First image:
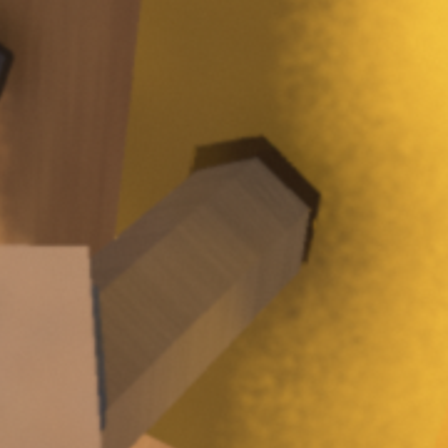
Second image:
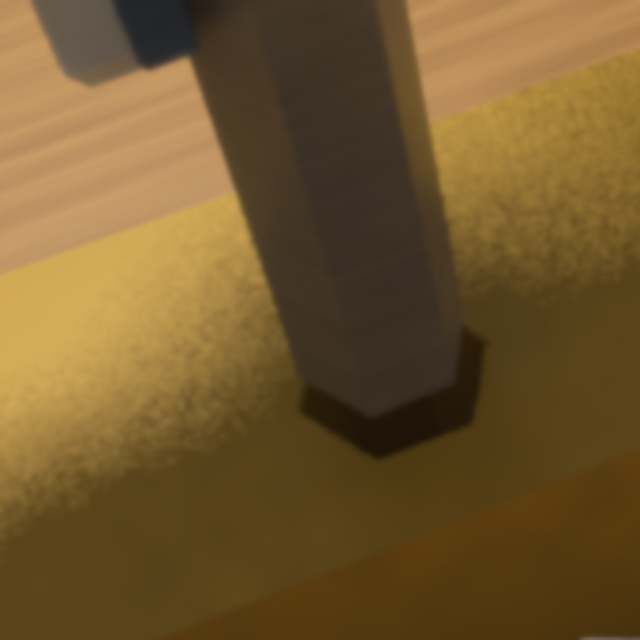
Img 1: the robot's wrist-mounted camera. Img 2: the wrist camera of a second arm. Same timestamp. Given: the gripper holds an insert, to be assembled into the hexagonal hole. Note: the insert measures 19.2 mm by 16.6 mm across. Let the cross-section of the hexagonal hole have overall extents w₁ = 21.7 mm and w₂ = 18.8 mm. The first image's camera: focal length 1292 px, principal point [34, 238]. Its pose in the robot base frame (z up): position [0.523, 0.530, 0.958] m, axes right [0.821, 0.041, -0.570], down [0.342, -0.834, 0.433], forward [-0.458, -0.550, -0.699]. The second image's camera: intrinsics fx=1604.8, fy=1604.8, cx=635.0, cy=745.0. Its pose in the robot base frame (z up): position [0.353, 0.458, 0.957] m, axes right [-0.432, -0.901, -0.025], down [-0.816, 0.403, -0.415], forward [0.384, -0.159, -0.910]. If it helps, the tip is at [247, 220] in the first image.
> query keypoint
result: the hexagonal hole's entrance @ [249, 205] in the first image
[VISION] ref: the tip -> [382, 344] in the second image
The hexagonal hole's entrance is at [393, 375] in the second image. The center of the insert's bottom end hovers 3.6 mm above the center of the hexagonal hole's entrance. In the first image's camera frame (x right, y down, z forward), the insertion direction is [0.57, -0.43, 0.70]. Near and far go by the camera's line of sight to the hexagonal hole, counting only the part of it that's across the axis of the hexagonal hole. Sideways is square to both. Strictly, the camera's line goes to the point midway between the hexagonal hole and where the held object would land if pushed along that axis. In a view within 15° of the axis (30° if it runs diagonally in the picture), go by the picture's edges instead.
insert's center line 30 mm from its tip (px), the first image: [133, 326]
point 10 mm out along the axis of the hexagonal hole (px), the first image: [215, 236]
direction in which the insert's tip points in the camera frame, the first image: [0.57, -0.43, 0.70]
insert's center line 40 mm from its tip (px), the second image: [303, 42]
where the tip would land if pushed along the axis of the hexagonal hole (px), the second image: [388, 365]
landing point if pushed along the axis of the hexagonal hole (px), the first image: [259, 209]

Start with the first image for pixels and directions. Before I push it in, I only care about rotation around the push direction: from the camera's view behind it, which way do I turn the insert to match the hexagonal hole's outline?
Clockwise

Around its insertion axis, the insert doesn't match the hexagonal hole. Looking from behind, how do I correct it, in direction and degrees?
Clockwise by 2.2°

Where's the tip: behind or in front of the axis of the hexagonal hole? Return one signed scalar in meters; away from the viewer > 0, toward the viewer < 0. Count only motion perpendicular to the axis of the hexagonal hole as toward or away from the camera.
-0.0008

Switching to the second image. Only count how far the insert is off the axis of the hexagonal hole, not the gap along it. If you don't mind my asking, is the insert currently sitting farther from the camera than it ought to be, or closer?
farther

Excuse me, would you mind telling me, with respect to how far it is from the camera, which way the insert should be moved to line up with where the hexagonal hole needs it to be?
Nearer the camera
